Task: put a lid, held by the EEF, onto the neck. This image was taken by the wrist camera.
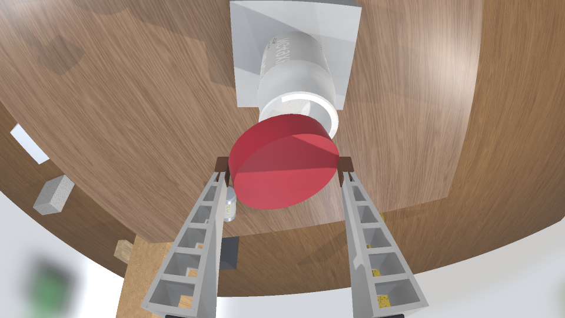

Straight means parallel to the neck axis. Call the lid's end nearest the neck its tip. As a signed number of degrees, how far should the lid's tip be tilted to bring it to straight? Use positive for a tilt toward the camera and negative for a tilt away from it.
-2°

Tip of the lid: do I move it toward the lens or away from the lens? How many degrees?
Away from the lens, 2°

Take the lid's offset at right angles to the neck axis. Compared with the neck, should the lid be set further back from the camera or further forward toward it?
Further back

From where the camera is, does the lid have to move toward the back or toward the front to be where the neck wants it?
back

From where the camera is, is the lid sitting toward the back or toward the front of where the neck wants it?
front

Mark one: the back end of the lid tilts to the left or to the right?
right

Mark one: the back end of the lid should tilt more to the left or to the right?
left

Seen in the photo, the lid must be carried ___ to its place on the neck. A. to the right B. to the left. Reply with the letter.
A

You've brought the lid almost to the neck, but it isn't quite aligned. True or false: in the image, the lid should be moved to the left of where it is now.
False
